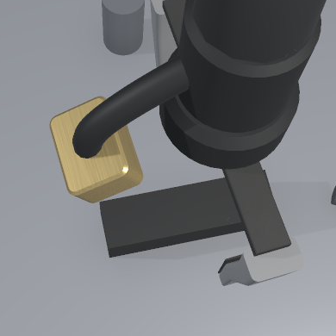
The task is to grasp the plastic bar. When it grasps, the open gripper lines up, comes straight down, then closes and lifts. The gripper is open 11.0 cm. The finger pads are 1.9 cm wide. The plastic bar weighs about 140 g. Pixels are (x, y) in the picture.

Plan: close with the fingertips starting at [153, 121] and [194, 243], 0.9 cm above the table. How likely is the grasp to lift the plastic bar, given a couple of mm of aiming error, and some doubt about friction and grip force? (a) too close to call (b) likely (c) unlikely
b
